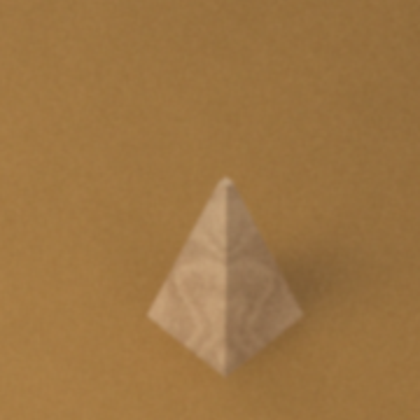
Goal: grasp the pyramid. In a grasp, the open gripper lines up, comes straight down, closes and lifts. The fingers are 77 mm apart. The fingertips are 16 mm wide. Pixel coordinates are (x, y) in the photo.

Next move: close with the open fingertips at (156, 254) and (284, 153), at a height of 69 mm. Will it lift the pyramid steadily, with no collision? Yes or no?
Yes
